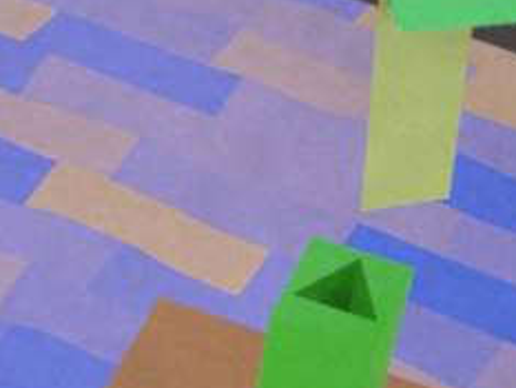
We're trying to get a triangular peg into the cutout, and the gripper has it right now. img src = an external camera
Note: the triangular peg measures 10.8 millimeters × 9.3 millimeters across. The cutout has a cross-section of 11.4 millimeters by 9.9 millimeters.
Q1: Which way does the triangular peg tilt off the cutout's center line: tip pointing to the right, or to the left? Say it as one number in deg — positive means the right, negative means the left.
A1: 6

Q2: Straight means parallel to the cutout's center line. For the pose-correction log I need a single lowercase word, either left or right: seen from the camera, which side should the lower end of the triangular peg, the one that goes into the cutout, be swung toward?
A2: left

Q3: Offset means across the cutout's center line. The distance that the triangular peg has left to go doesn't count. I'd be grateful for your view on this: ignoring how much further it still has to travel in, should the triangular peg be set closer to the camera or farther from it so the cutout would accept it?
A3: closer

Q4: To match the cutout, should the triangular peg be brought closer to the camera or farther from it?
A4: Closer

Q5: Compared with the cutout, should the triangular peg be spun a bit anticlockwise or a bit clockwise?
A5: clockwise
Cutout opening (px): (343, 291)
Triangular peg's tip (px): (398, 188)
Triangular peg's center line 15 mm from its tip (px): (408, 89)
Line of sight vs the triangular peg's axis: 49°
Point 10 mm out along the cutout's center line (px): (355, 234)
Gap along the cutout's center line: 12.1 mm
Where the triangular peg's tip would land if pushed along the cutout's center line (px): (381, 257)
